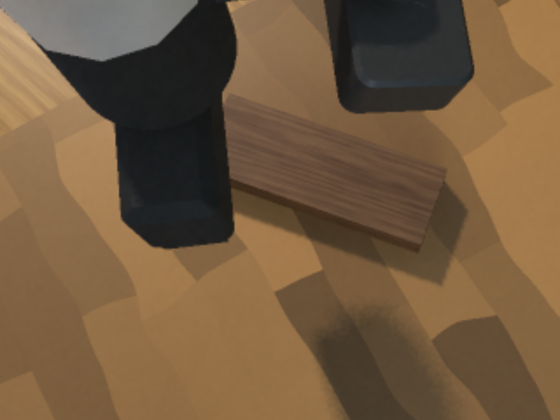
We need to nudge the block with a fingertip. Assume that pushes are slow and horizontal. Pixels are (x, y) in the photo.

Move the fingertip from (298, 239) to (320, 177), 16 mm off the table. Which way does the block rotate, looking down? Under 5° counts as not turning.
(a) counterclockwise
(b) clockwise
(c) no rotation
c
